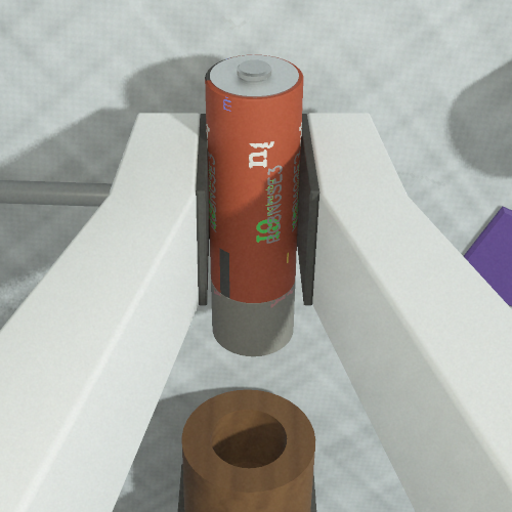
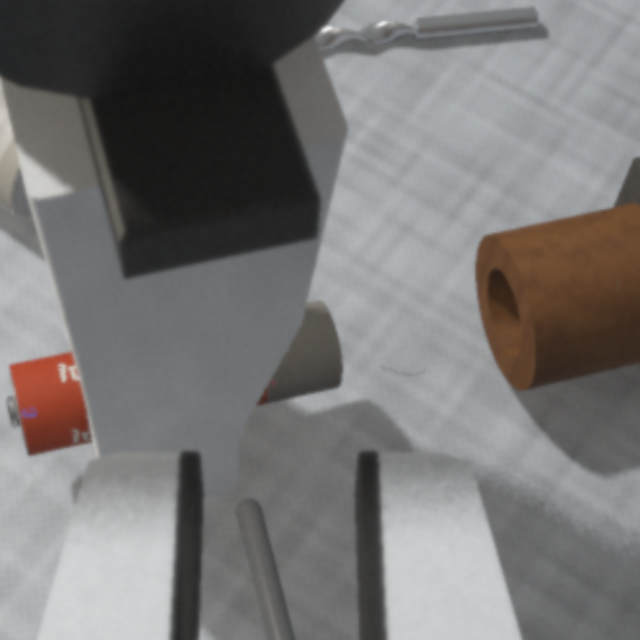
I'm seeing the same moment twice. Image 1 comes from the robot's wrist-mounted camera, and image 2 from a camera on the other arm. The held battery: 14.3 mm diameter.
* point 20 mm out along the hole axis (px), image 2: (387, 339)
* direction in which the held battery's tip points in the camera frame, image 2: [0.96, -0.20, 0.20]
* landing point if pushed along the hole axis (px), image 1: (250, 446)
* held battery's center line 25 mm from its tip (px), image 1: (253, 214)
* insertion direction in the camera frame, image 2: [0.96, -0.21, 0.16]
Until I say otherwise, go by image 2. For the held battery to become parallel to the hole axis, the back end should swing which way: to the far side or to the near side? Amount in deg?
far side, 3°
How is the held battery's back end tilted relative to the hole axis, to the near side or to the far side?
near side
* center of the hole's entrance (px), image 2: (504, 312)
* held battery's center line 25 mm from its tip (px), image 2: (177, 376)
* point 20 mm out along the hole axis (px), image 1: (250, 361)
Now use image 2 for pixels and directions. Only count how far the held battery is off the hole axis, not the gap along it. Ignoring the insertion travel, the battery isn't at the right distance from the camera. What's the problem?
It's too close to the camera.
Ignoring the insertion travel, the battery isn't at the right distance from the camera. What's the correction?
Move it farther from the camera.
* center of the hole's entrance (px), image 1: (248, 437)
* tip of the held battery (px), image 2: (330, 343)
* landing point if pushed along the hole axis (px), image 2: (505, 304)
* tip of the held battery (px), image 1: (252, 329)
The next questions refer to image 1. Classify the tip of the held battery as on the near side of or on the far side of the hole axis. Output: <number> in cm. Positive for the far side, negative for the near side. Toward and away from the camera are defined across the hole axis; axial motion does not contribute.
-0.2
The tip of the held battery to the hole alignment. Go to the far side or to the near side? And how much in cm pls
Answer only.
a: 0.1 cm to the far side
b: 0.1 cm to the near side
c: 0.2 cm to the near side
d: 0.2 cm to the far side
d
